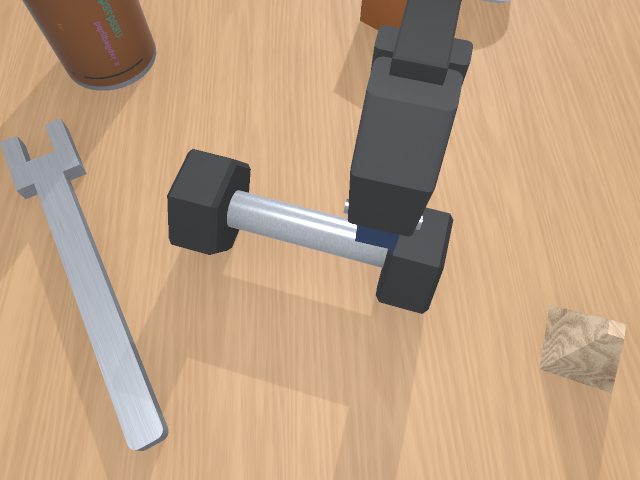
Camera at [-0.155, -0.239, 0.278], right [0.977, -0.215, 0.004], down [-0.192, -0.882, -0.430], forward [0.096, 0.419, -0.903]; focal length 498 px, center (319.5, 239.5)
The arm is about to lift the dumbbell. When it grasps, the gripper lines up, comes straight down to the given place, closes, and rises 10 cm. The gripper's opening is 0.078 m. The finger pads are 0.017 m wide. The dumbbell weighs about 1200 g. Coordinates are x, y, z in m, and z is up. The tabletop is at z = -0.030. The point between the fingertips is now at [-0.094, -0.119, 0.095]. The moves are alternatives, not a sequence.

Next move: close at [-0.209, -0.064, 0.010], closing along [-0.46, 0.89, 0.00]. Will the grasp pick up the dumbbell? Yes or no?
No

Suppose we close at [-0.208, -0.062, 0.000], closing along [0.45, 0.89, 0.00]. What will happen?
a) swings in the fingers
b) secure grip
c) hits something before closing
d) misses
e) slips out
e
